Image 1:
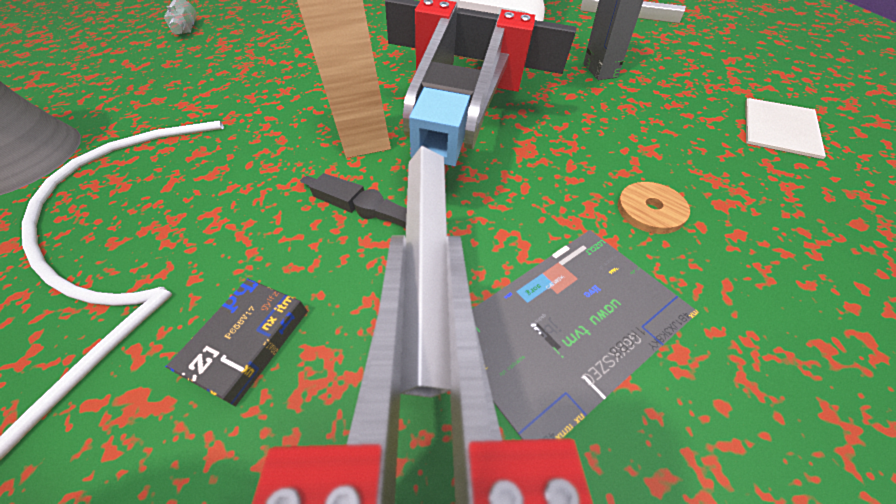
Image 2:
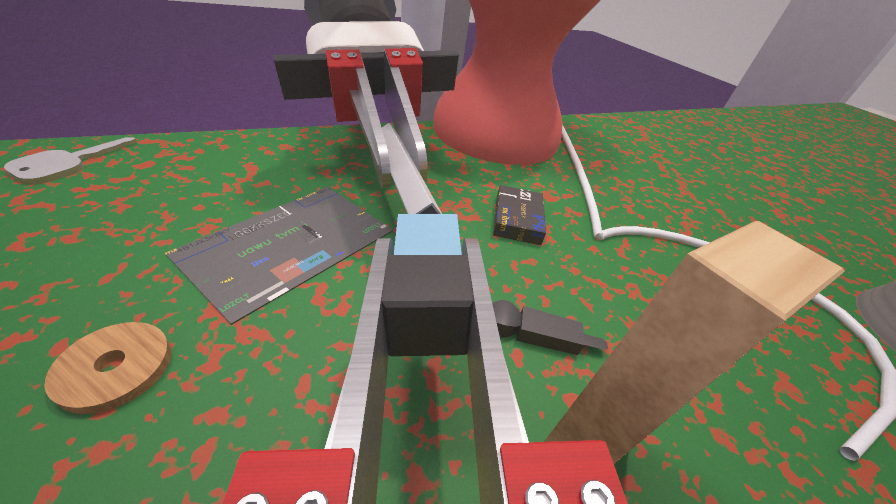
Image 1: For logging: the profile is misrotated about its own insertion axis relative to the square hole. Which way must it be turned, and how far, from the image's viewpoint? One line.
counterclockwise 32 degrees
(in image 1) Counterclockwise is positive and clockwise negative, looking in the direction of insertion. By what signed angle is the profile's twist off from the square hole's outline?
-32°
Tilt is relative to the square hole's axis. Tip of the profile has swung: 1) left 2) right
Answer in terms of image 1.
1
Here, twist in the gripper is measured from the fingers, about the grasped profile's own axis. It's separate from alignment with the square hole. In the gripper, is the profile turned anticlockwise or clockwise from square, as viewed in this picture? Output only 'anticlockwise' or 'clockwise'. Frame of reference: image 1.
clockwise
